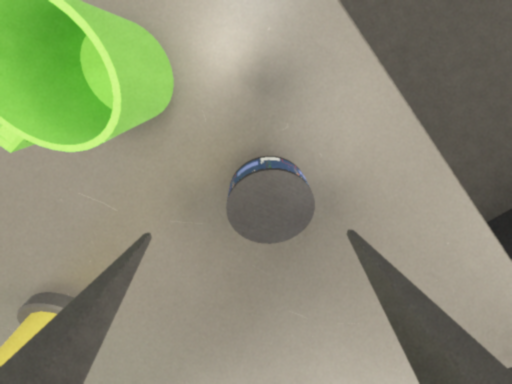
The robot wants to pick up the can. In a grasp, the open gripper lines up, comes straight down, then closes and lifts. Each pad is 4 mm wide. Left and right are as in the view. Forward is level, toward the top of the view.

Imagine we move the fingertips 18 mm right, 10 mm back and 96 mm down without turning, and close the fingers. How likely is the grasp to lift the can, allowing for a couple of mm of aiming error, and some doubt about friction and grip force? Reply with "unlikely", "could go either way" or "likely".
could go either way

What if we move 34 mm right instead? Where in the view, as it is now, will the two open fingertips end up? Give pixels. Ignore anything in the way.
[214, 234] and [407, 230]

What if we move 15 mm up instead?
[139, 256] and [359, 251]

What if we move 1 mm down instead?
[152, 234] and [346, 230]

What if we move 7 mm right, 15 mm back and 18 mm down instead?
[178, 233] and [341, 230]
